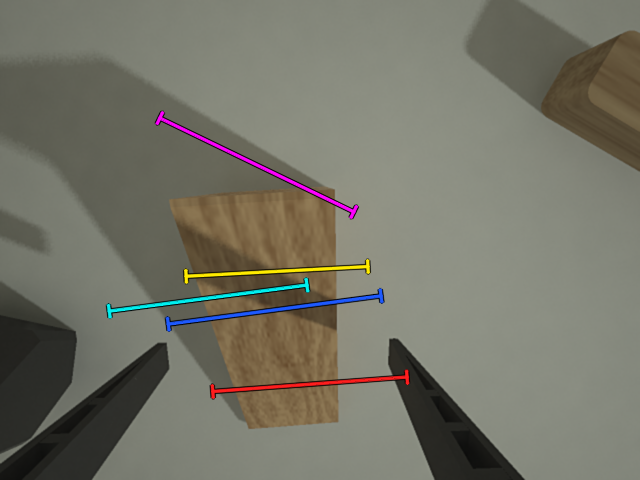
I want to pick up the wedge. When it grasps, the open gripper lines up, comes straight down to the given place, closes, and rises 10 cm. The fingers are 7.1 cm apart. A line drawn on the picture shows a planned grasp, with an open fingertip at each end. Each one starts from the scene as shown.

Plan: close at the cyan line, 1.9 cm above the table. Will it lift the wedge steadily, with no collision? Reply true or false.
false

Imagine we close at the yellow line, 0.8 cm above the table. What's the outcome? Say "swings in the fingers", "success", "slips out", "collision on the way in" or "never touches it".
success

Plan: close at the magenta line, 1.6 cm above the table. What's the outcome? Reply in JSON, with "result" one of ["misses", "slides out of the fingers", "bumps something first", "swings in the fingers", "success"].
{"result": "slides out of the fingers"}

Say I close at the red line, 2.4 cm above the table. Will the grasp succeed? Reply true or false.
false
